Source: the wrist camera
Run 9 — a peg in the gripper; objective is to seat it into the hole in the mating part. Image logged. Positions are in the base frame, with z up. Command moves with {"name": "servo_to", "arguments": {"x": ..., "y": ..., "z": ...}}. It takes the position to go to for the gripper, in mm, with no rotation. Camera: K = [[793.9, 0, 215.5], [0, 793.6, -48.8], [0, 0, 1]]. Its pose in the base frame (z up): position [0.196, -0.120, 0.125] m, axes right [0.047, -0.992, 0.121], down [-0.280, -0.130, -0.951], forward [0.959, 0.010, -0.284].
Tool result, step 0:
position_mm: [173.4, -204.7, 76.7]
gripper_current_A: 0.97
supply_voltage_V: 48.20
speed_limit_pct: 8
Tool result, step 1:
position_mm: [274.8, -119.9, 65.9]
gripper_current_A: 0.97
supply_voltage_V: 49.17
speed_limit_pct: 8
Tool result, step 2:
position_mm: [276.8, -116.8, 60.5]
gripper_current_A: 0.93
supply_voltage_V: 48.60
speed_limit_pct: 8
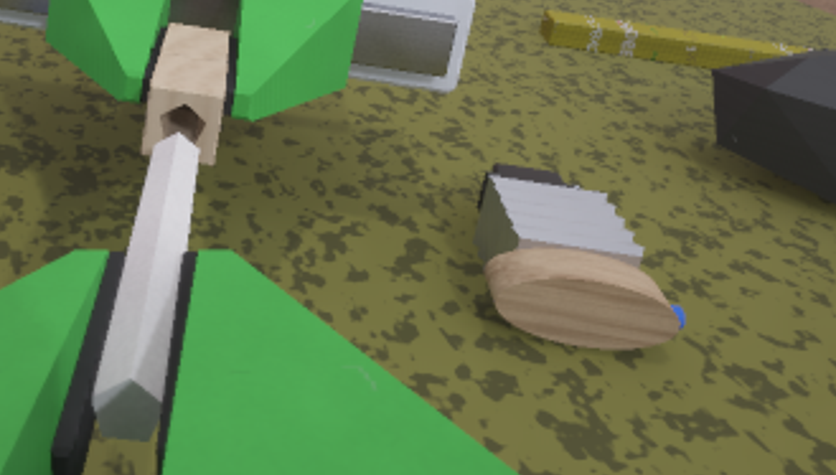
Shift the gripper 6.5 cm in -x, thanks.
{"name": "servo_to", "arguments": {"x": 211.8, "y": -116.8, "z": 60.5}}
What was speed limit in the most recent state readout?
8%
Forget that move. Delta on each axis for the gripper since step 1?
[2.0, 3.1, -5.4]
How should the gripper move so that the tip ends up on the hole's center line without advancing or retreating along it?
{"name": "servo_to", "arguments": {"x": 276.8, "y": -116.9, "z": 60.6}}
